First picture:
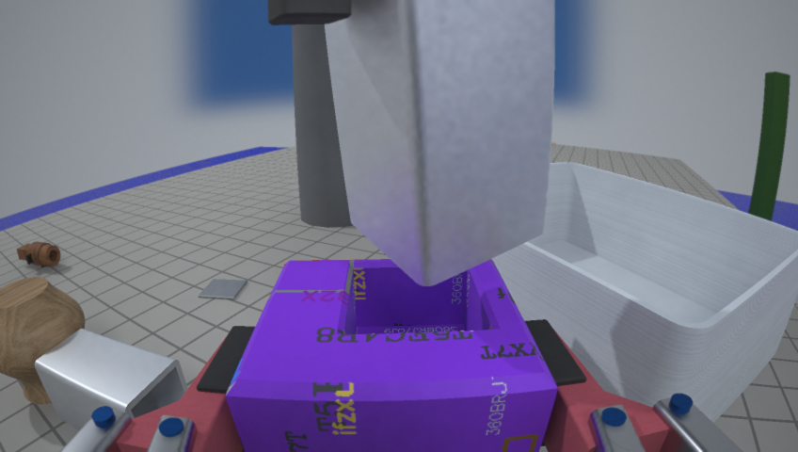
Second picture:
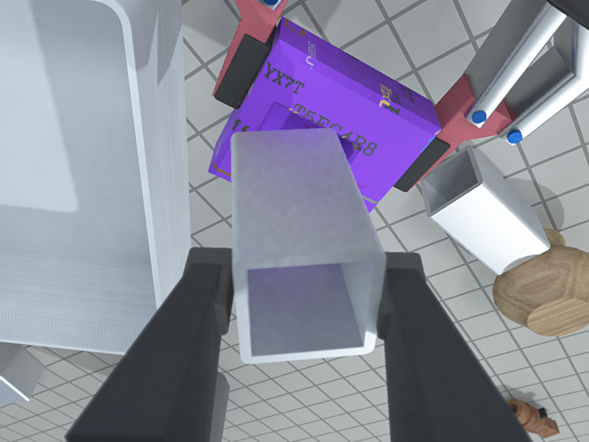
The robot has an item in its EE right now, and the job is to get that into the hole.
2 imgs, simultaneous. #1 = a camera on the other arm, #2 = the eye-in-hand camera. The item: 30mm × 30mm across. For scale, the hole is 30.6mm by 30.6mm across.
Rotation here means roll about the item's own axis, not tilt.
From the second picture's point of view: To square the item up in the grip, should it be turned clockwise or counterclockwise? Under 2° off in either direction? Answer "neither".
neither

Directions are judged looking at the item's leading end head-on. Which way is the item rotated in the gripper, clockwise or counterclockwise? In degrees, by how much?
0°

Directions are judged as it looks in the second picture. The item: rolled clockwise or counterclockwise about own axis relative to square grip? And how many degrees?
0°

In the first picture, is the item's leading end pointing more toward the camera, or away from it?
Away
